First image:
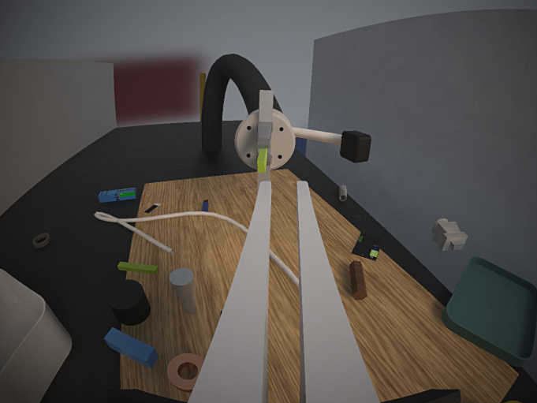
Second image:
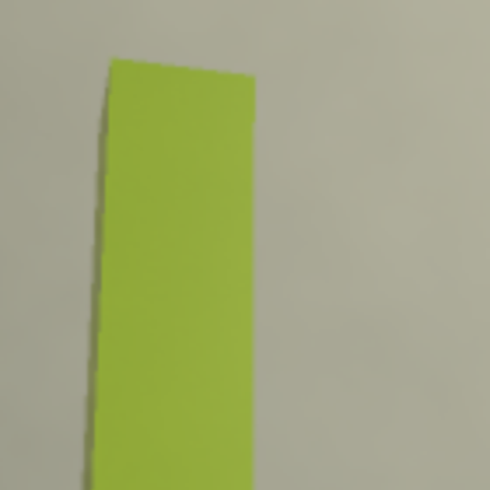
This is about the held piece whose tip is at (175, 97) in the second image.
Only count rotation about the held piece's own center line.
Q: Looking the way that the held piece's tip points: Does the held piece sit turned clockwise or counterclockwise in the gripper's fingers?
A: clockwise
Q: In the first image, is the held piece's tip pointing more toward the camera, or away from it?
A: toward
